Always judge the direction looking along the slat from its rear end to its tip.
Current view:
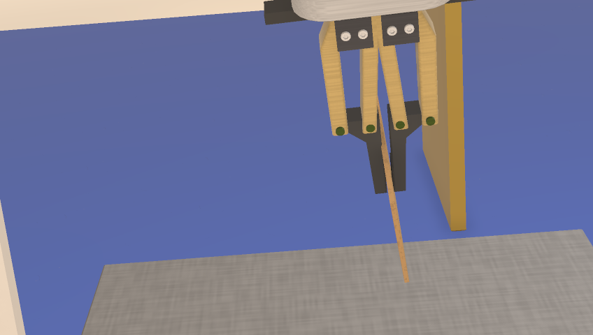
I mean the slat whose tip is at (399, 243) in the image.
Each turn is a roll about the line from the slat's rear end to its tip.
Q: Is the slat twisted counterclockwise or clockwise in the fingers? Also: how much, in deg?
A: 4.3° clockwise
